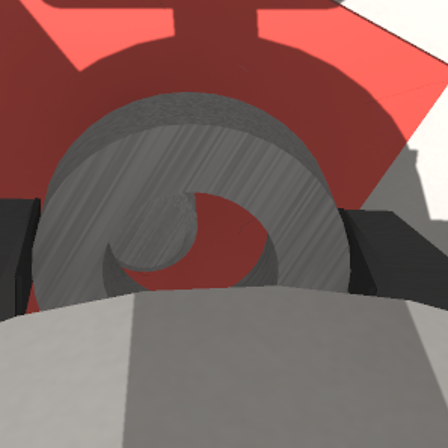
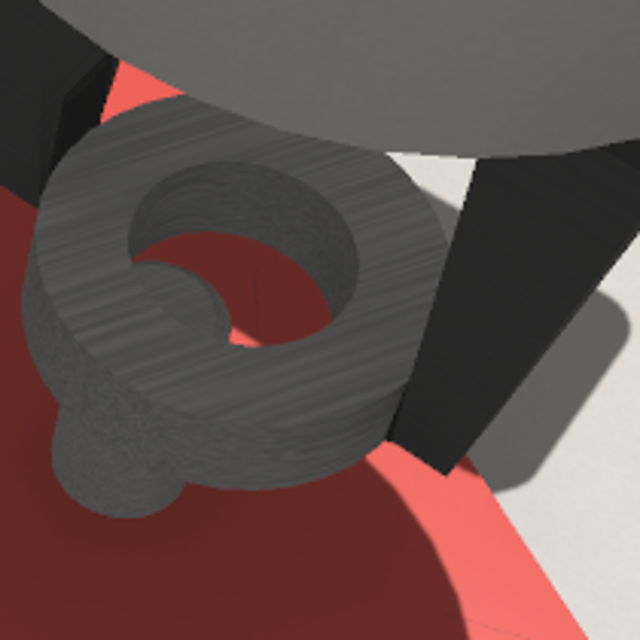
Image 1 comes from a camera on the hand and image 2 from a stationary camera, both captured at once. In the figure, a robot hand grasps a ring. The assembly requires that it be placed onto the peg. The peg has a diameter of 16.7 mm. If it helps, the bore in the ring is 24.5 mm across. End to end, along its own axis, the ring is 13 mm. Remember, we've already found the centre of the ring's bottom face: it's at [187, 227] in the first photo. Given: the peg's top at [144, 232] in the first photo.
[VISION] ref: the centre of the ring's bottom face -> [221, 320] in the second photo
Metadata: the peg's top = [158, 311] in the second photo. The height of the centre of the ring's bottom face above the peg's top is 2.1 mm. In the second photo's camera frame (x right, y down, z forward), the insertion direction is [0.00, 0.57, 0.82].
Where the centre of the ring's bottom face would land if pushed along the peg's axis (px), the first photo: [186, 220]
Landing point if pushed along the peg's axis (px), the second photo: [218, 330]
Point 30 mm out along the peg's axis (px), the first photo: [142, 357]

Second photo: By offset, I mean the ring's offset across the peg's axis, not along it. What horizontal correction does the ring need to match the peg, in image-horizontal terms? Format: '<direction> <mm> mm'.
left 7 mm

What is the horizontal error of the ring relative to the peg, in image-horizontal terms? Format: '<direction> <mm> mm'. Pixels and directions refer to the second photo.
right 7 mm
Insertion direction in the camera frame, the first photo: [0.02, -0.31, 0.95]

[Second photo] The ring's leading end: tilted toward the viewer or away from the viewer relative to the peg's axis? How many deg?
Toward, 2°

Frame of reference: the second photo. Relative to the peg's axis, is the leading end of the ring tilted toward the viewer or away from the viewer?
Toward

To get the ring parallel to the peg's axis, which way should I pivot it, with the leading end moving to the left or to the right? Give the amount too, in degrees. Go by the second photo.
0°
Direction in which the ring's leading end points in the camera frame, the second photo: [-0.01, 0.59, 0.81]
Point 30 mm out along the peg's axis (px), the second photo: [202, 148]
